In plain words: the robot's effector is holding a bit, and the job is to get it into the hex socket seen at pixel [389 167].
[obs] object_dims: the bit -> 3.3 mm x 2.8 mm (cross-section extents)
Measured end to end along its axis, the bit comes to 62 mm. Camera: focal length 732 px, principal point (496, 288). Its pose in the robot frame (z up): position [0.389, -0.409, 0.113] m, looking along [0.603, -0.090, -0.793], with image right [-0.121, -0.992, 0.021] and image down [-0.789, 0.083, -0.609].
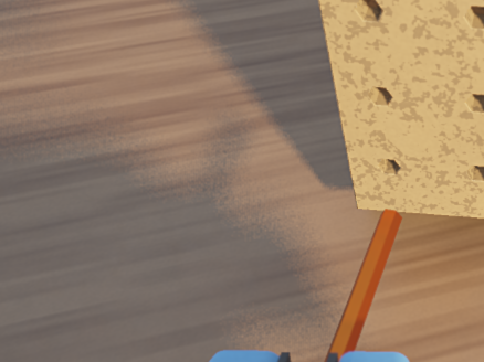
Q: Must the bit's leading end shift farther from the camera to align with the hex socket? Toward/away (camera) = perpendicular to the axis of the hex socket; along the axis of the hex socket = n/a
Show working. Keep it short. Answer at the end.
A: Tip at (392, 215), hex socket at (389, 167)
Gap along the axis ≈ 25.5 mm
Pushed straight in, it lands at (418, 104)
Its miss has a component of 68.3 px closer to the camera
Scale that way ≈ 4.28 px/mm
Offset = 68.3 / 4.28 = 16.0 mm
So: Yes
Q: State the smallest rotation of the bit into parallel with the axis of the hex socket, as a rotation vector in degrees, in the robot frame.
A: [0, 2, 6]
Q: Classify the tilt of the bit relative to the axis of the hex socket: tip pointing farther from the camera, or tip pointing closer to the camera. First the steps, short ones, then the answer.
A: Tip at (392, 215)
20 mm back along its center line: (349, 328)
If it were straight, that would be at (365, 327)
The difference has a component of 5.1 px farther from the camera
At about 4.18 px/mm, that's 5.1 / 4.18 = 1.2 mm
Its back end leans asin(1.2 / 20) = 3° that way, so its tip points closer to the camera
So: Closer
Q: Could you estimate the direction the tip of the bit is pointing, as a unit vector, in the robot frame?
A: [0.95, -0.31, 0.03]
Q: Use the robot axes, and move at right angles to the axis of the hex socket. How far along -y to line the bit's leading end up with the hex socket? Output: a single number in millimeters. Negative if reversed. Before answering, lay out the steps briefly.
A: Move right ≈ -2.3 mm, along [-0.20, -0.95, -0.26]
Move farther from the camera ≈ 16.0 mm, along [0.05, 0.25, -0.97]
y: -2.3 × -0.95 + 16.0 × 0.25 = 6.2 mm
So: -6.2
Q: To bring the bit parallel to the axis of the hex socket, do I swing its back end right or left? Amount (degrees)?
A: Right, 6°
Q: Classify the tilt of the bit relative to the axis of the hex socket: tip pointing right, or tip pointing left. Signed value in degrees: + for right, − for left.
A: 6
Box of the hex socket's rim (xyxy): [378, 159, 399, 174]
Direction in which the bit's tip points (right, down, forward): [0.19, -0.80, 0.57]
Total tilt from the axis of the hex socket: 7°
